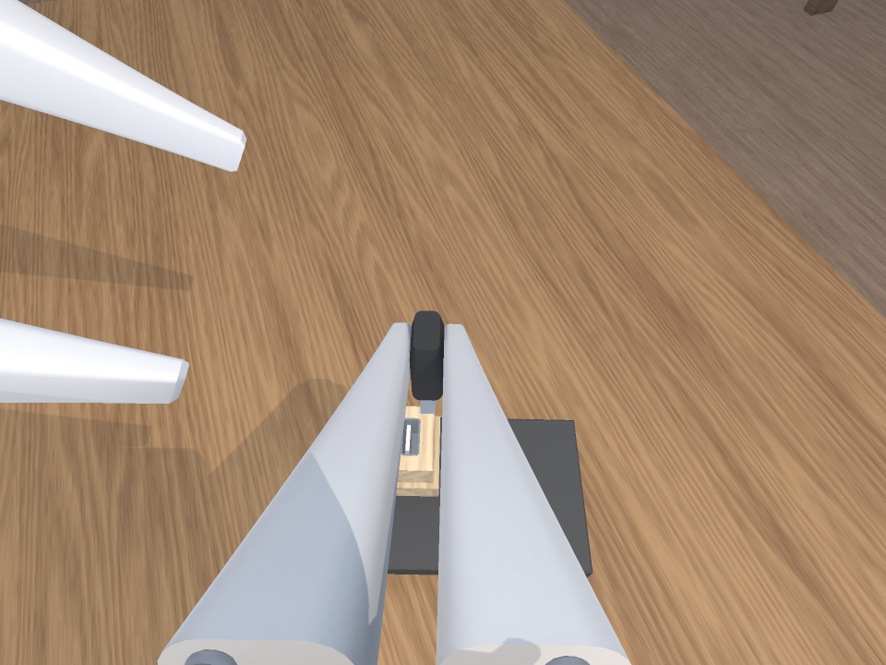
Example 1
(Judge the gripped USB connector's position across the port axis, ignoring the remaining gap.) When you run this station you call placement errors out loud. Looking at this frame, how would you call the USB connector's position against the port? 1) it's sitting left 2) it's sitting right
2
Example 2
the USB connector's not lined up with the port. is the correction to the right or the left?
to the left
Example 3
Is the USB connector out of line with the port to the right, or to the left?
right
